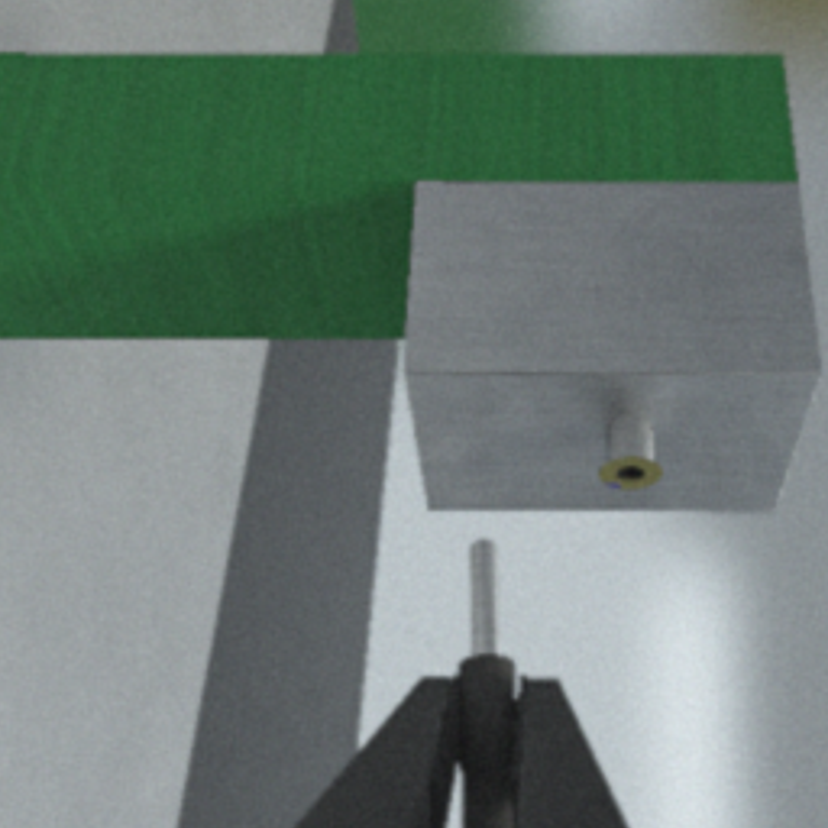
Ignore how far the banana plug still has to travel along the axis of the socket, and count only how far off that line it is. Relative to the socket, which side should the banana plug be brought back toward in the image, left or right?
Right
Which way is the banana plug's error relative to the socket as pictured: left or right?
Left
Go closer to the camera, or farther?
Farther.
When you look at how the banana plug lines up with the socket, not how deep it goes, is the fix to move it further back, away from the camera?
Yes
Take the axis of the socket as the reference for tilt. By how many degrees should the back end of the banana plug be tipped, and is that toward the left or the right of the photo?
3°, toward the left.
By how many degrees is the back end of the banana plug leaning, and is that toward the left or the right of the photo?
3°, toward the right.
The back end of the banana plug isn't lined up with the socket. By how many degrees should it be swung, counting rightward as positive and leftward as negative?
-3°
